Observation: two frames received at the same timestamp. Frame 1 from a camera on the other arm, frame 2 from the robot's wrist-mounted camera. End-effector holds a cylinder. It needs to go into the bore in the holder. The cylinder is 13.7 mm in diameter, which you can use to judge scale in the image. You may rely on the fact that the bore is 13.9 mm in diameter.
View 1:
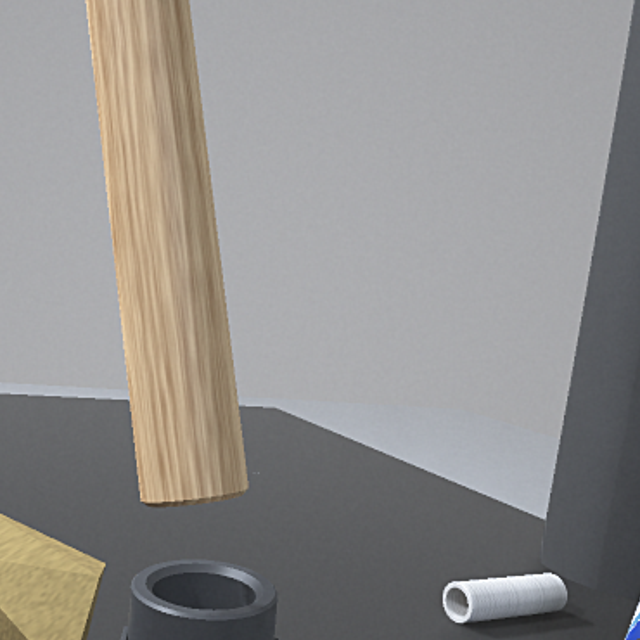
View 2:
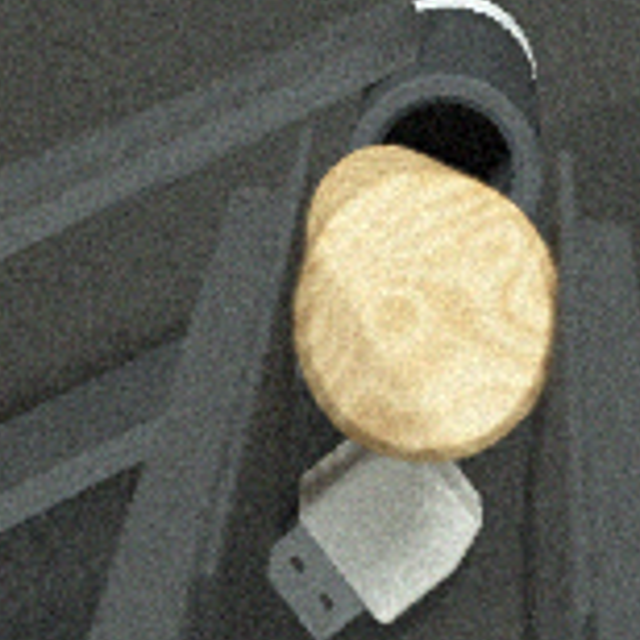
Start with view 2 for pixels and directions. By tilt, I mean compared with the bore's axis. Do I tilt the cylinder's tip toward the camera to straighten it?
Yes.
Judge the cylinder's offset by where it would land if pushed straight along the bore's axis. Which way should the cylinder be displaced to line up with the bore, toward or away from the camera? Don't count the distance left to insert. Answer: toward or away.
toward
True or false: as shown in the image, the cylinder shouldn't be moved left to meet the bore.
True
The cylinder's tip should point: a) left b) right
b
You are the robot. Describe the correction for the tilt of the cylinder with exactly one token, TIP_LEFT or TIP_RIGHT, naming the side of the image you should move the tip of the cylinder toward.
TIP_RIGHT
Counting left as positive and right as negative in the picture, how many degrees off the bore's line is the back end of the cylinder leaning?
-3°
